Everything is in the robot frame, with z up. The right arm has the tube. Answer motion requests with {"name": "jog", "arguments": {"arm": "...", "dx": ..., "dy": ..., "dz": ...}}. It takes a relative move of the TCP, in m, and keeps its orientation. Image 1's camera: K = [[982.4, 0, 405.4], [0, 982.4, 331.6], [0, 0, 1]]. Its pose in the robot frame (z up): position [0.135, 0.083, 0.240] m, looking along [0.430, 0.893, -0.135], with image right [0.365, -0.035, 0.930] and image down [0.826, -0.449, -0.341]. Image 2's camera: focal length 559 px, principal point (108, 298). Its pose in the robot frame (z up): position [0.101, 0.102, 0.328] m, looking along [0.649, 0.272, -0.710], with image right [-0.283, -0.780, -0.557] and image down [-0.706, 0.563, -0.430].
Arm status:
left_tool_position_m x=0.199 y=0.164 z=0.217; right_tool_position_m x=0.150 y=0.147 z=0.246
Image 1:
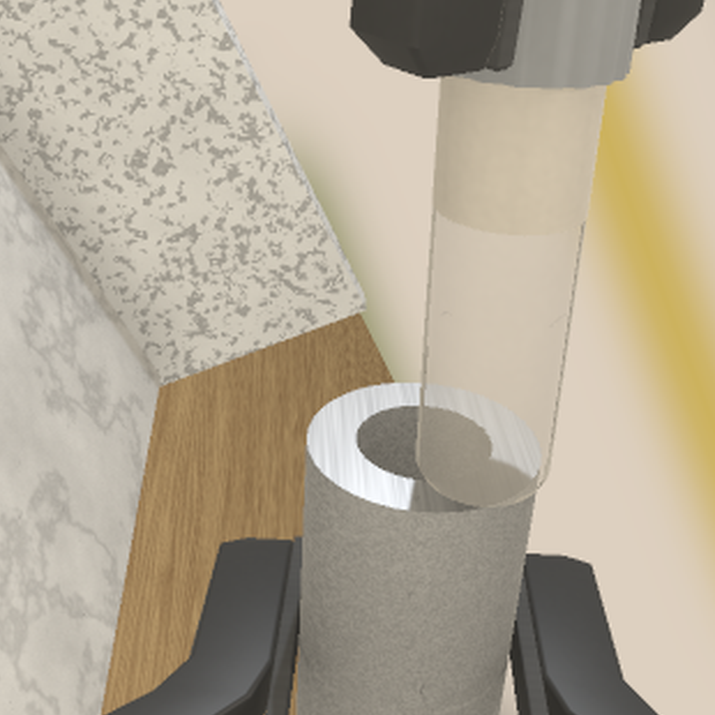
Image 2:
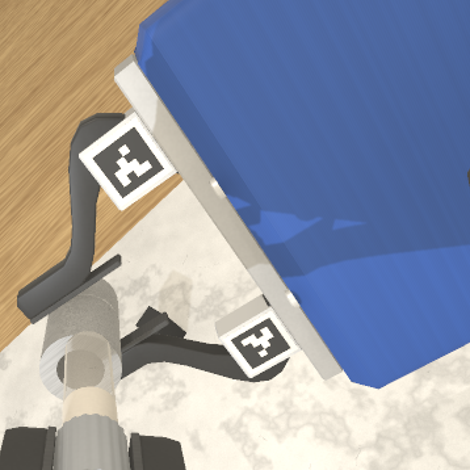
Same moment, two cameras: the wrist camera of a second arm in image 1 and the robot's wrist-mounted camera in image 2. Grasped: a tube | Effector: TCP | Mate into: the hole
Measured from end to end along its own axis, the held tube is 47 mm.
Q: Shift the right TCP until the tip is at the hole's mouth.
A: {"name": "jog", "arguments": {"arm": "right", "dx": -0.001, "dy": 0.006, "dz": -0.004}}
